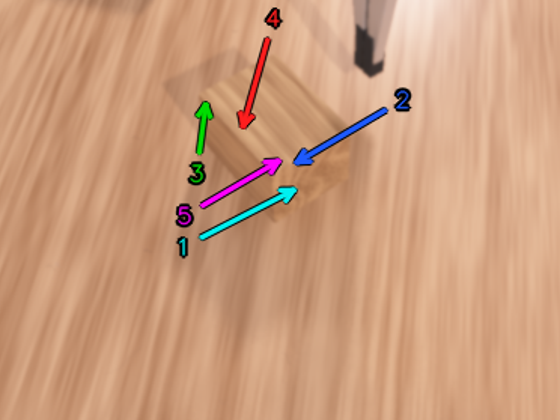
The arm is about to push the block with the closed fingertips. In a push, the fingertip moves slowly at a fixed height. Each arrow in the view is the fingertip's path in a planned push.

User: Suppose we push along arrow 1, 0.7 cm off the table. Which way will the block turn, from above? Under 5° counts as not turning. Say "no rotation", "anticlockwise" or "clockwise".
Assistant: anticlockwise
